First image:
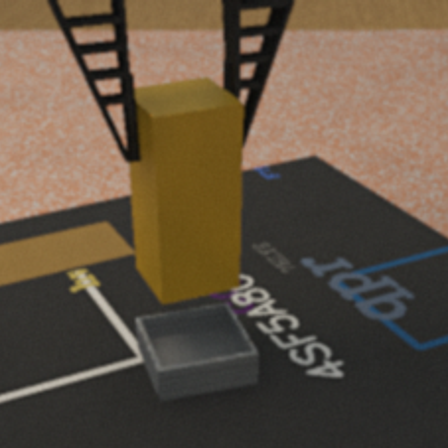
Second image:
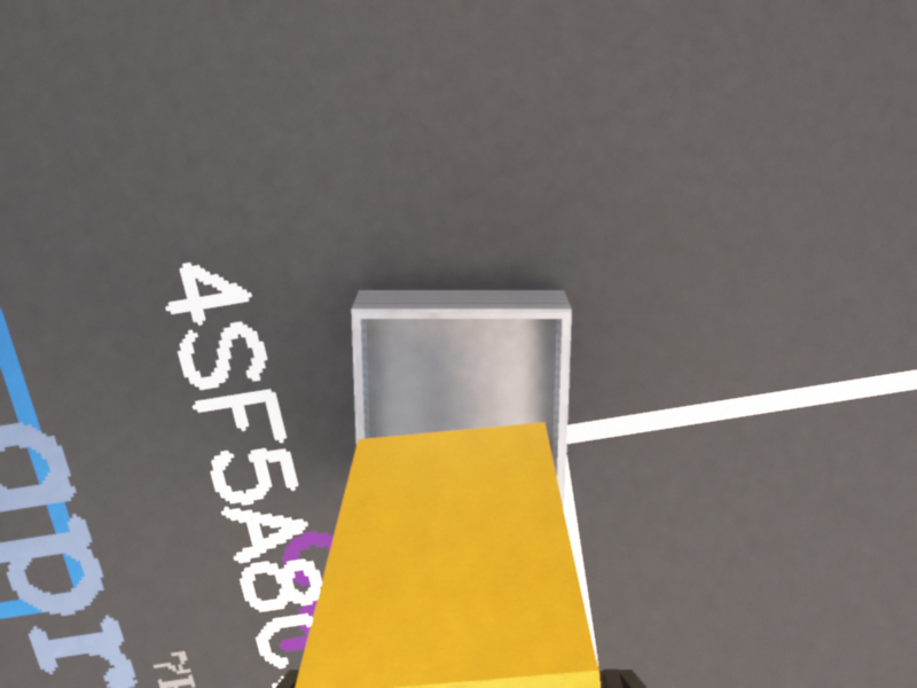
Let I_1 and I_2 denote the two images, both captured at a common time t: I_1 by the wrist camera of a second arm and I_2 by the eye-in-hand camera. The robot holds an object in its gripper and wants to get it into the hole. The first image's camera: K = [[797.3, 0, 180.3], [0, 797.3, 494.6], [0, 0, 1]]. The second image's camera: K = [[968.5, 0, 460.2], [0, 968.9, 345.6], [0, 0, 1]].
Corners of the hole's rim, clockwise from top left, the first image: (140, 318), (225, 304), (253, 351), (161, 367)
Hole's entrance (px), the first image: (195, 334)
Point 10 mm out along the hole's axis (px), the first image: (194, 307)
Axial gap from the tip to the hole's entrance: 15.3 mm
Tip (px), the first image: (186, 277)
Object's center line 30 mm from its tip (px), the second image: (460, 642)
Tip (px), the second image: (460, 514)

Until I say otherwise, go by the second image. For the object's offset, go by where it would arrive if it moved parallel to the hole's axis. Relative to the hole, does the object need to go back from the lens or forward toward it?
Forward toward the lens, 9.1 mm.

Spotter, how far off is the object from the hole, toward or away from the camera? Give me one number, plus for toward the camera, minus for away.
-9.1 mm

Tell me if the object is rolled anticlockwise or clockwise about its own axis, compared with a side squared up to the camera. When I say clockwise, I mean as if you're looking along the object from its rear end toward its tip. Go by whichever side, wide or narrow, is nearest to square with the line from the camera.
Anticlockwise
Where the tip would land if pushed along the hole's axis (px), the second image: (460, 467)
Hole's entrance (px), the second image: (461, 412)

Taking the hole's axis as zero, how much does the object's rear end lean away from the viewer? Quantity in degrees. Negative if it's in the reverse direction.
0

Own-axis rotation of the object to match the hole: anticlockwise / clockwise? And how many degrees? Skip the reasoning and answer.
Clockwise, 6°
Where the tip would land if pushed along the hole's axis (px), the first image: (188, 320)
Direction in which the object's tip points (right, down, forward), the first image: [0.03, 0.73, 0.69]

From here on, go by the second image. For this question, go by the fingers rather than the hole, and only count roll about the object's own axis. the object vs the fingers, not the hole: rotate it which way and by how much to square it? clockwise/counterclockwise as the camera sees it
clockwise, 6°

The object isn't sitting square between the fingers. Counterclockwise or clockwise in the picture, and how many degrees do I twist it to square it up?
Clockwise, 6°
